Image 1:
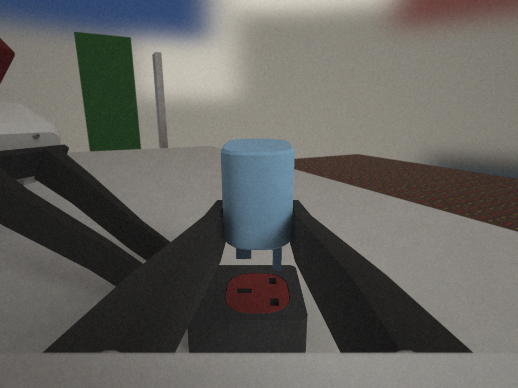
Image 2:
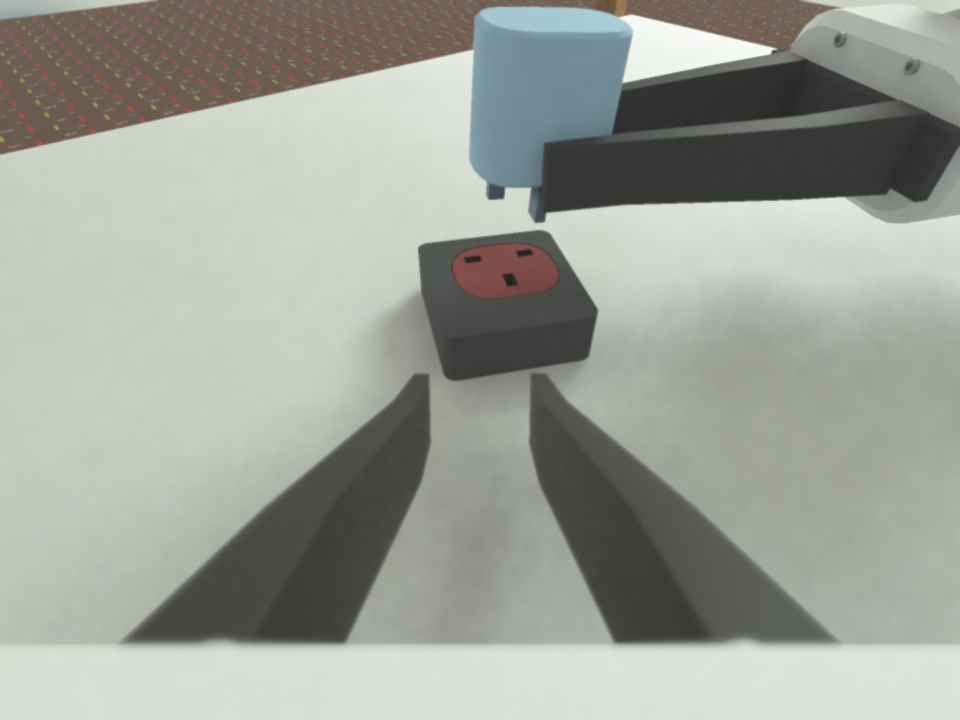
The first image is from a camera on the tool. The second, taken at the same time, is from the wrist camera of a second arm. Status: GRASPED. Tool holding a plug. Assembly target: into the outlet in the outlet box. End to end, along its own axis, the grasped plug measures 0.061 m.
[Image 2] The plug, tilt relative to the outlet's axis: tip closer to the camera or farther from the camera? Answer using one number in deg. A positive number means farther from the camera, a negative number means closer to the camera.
-1
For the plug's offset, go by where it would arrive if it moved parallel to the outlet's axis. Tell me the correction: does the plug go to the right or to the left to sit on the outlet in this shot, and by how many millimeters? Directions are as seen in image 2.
To the left, 8 millimeters
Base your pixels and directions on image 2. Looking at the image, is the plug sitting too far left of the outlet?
No
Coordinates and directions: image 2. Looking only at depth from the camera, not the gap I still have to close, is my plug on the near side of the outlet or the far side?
It's on the far side.
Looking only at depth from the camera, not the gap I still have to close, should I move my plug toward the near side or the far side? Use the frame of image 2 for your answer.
Toward the near side.
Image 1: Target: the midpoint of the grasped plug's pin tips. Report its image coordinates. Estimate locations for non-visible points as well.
[257, 257]
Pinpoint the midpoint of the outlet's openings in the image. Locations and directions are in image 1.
[257, 290]
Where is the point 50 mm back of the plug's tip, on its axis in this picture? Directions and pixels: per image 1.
[257, 166]
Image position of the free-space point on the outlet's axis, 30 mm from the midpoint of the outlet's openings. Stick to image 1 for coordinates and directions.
[257, 243]
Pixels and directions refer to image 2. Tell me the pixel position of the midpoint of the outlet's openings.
[505, 268]
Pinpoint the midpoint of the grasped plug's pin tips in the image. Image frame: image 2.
[530, 208]
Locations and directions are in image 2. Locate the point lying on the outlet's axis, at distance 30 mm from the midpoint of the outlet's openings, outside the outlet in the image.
[508, 199]
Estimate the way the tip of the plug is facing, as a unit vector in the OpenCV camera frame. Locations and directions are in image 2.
[-0.06, 0.73, 0.68]
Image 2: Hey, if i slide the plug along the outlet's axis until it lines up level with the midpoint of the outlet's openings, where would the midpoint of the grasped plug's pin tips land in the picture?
[525, 265]
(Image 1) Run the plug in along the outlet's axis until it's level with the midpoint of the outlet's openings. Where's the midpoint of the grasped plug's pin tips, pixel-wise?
[257, 299]
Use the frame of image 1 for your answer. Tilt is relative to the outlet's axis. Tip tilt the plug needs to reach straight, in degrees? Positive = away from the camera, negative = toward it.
-3°
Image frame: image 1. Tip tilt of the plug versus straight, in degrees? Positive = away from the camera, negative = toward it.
+3°
